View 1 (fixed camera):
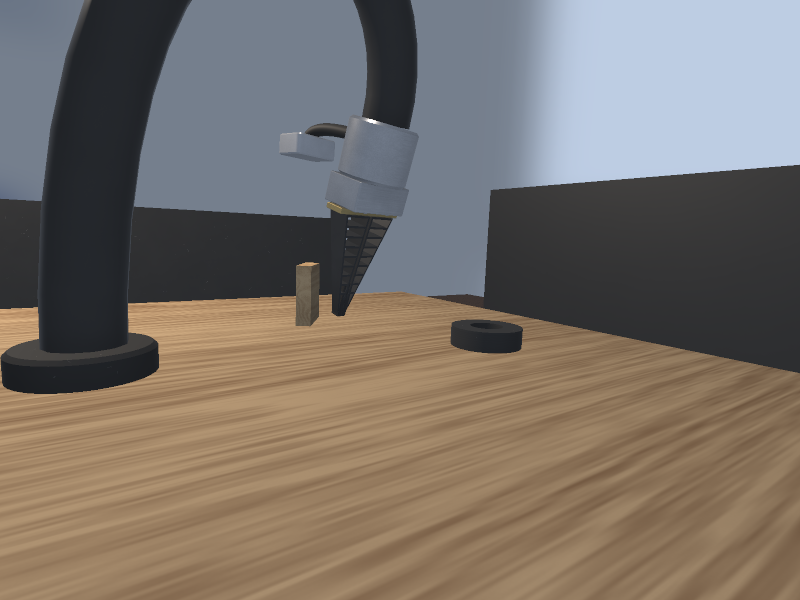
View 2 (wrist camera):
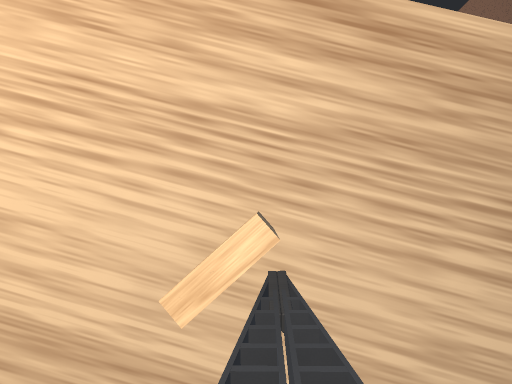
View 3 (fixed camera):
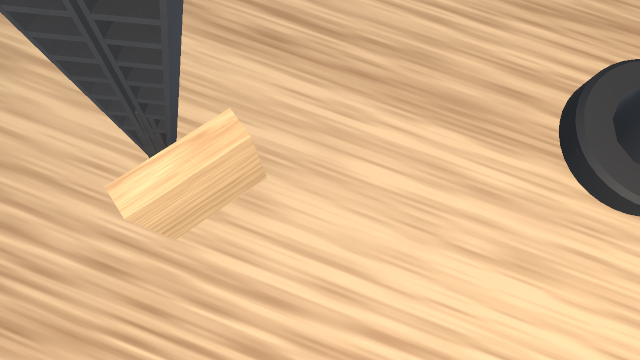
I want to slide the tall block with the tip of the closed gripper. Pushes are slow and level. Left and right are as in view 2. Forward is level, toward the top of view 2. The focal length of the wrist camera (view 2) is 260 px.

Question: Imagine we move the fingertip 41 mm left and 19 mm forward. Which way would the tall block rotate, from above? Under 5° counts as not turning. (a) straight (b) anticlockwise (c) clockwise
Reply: c
